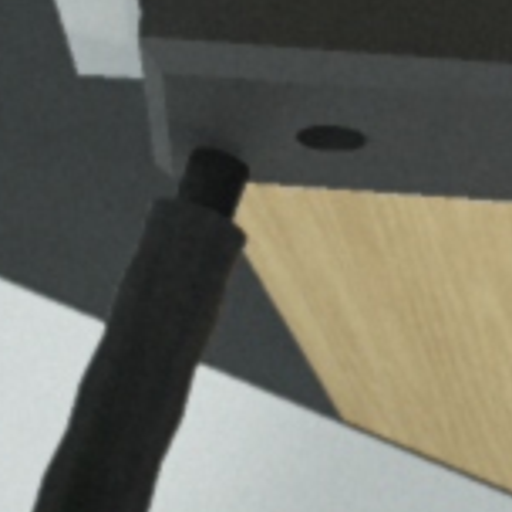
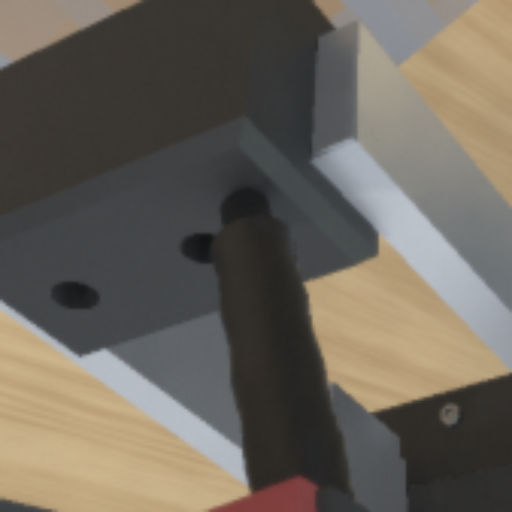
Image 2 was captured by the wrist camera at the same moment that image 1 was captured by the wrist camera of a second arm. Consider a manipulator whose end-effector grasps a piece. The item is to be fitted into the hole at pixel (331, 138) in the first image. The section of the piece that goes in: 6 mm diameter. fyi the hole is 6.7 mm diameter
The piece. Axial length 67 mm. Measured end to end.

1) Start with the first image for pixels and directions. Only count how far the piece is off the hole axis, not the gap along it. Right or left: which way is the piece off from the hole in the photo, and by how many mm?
Left, 10.1 mm

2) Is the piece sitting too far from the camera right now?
Yes

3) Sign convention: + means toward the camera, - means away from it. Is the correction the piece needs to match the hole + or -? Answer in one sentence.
The correction is +.

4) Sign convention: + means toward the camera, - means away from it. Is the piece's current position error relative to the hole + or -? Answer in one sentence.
The error is -.

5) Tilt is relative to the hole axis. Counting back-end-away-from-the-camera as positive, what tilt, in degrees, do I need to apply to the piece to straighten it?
2 degrees

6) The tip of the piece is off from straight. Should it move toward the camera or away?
toward

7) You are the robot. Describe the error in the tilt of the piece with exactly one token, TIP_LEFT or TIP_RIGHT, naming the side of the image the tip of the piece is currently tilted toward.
TIP_RIGHT

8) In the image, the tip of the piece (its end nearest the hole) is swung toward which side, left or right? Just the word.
right

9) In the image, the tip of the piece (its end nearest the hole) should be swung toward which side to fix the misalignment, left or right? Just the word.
left
